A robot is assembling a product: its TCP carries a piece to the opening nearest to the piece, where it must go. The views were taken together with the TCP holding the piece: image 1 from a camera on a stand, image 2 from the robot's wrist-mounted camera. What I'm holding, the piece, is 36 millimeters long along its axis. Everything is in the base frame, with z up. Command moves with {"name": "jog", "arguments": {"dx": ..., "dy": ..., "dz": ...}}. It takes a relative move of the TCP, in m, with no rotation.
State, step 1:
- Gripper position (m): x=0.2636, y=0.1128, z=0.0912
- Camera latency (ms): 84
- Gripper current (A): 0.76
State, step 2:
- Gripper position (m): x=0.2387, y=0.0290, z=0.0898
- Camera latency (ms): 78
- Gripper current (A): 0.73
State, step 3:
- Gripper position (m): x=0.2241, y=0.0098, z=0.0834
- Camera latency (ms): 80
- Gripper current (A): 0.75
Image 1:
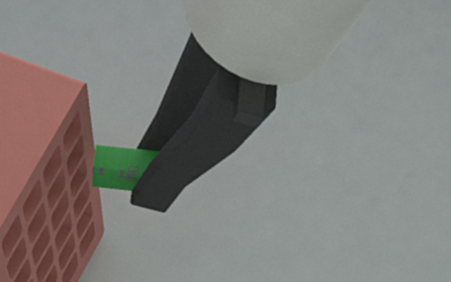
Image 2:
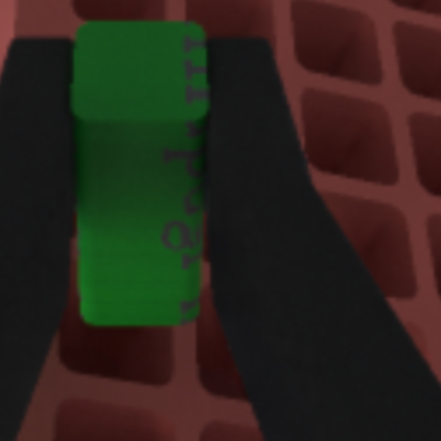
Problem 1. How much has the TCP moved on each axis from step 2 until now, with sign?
x=-0.0146, y=-0.0192, z=-0.0064
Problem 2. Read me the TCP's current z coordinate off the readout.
0.0834 m
